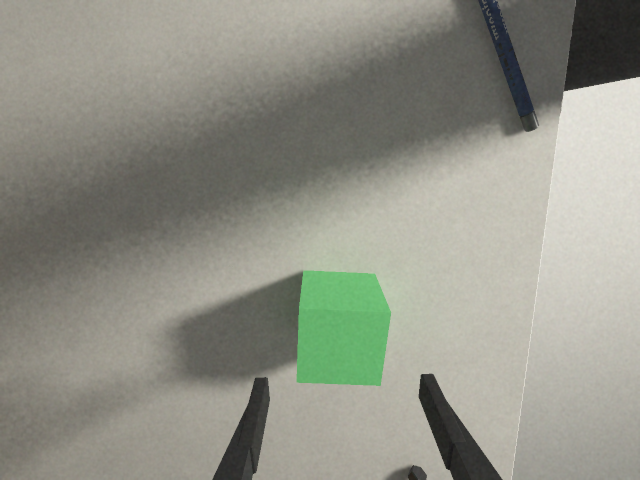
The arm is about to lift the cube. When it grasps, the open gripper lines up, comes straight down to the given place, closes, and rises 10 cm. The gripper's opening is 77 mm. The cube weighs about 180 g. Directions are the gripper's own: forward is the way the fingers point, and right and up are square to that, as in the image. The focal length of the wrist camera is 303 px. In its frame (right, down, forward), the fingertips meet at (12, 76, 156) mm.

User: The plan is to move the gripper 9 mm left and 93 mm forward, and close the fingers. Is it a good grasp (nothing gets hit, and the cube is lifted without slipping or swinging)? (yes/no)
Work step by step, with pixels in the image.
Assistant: Open fingertips: (275, 298) and (371, 296)
Their height above the table: 10 mm
Way in: a finger hits the cube at (384, 323).
Answer: no

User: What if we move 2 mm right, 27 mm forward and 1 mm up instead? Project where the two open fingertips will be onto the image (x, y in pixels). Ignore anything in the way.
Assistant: (278, 352) and (408, 349)

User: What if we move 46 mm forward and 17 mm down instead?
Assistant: (281, 354) and (395, 352)
